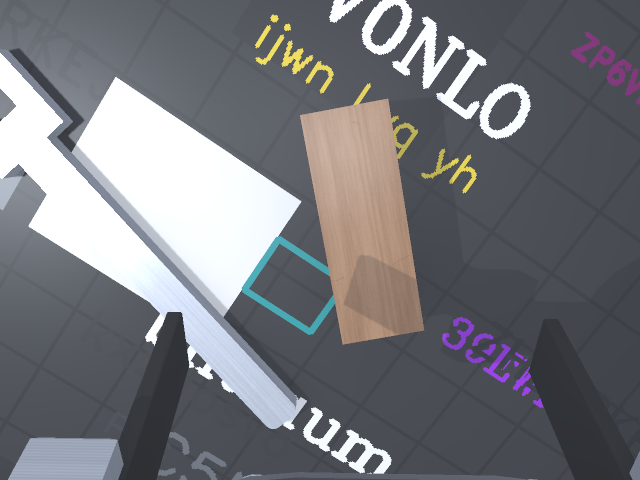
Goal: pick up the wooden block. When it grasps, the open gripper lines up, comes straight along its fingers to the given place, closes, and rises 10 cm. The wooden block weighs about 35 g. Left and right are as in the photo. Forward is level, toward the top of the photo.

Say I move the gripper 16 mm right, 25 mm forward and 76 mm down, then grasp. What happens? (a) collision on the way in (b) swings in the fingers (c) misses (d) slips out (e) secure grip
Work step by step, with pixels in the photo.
Open fingertips: (278, 189) and (504, 194)
Their height above the table: 10 mm
Way in: clear.
The fingers overlap it by 23 mm from their tips.
Width at the pads: 27 mm
Once gripped, the pads press on it head-on.
Weight: about 35 g
Center of mass: (361, 219)
The pads can hold that.
Answer: e

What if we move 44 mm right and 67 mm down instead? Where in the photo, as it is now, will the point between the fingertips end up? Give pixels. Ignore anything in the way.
(476, 267)

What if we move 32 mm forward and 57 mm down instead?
(349, 174)
